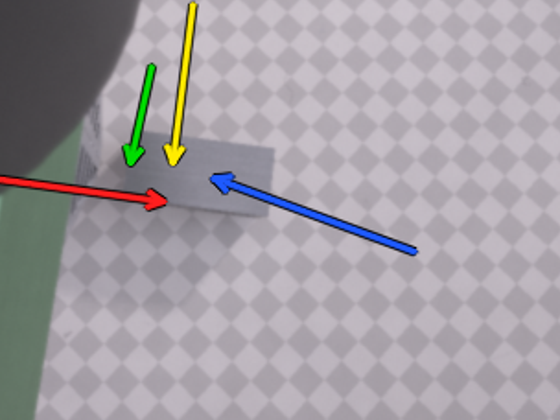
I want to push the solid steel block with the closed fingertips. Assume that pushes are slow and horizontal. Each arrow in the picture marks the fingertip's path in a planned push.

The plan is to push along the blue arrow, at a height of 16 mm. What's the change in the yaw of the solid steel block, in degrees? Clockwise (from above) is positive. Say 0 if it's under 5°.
0
